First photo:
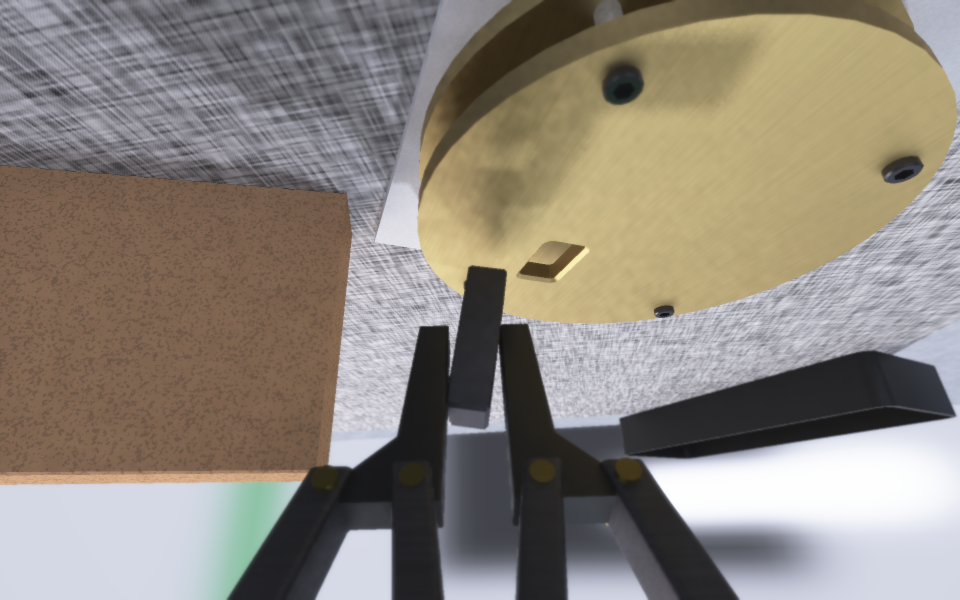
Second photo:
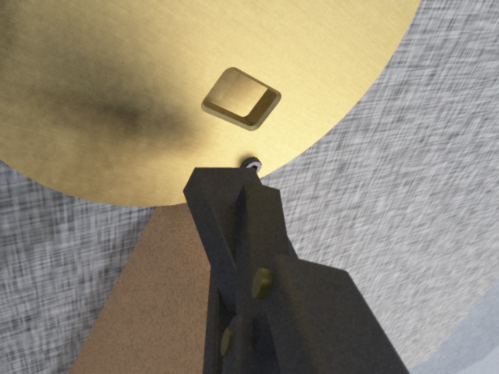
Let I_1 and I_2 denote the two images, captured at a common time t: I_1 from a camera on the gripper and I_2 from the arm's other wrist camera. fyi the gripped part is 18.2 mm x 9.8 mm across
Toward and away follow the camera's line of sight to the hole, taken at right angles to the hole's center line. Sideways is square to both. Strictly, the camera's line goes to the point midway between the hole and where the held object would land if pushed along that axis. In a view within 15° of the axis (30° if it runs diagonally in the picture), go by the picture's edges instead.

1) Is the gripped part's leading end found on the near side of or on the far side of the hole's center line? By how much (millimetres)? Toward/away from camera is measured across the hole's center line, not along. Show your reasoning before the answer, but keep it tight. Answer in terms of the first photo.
The first photo: tip at (487, 283), hole at (551, 263)
The second photo: tip at (218, 177), hole at (243, 101)
Let g be the gap along the axis, d the offset away from the first photo's camera, and s the offset to the right in the first photo
s ≈ -17.7 mm
In the first photo it looks 3.4 mm out along the axis: 0.88 g + 0.48 d + 0.04 s = 3.4
In the second photo it looks -17.9 mm across the axis (right is positive): 0.68 d + 0.73 s = -17.9
Solving: g = 8.7 mm, d = -7.3 mm
Answer: 7.3 mm to the near side
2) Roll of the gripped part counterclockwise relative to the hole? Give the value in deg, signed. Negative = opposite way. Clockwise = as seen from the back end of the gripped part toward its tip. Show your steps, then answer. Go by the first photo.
Across its tip, its midline runs from (472, 281) to (503, 285)
Matched to the hole, that would run from (472, 279) to (501, 287)
So it's rolled about 19° counterclockwise
Answer: +19
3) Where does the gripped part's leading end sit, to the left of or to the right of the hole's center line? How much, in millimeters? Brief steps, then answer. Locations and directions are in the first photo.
Tip at (487, 283), hole at (551, 263)
Gap along the axis ≈ 8.6 mm
Pushed straight in, it lands at (486, 255)
Its miss has a component of 63.9 px left
Scale that way ≈ 3.61 px/mm
Offset = 63.9 / 3.61 = 17.7 mm
Answer: 17.7 mm left
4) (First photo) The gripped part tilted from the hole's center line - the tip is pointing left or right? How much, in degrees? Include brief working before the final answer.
Tip at (487, 283)
30 mm back along its center line: (471, 392)
If it were straight, that would be at (491, 394)
The difference has a component of 19.0 px left
At about 4.18 px/mm, that's 19.0 / 4.18 = 4.5 mm
Its back end leans asin(4.5 / 30) = 9° that way, so its tip points right
Answer: 9° right
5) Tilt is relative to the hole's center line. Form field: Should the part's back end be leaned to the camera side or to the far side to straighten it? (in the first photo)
The back end should be leaned 4° to the far side.
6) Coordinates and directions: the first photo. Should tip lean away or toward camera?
toward
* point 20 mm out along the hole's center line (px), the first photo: (557, 329)
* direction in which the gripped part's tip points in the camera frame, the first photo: [0.13, -0.87, 0.47]
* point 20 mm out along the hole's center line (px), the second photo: (281, 147)
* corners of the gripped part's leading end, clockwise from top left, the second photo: (195, 166), (250, 166), (238, 186), (184, 187)
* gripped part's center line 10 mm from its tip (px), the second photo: (230, 206)
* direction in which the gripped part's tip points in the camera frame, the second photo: [-0.36, -0.76, 0.53]
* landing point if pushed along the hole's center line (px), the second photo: (204, 157)
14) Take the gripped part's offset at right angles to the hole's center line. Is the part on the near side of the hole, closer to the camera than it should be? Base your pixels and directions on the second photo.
No
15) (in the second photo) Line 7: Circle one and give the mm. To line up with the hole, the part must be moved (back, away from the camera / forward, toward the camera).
Forward, toward the camera, 8.4 mm
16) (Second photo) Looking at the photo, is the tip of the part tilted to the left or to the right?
To the right.
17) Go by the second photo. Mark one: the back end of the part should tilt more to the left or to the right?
right
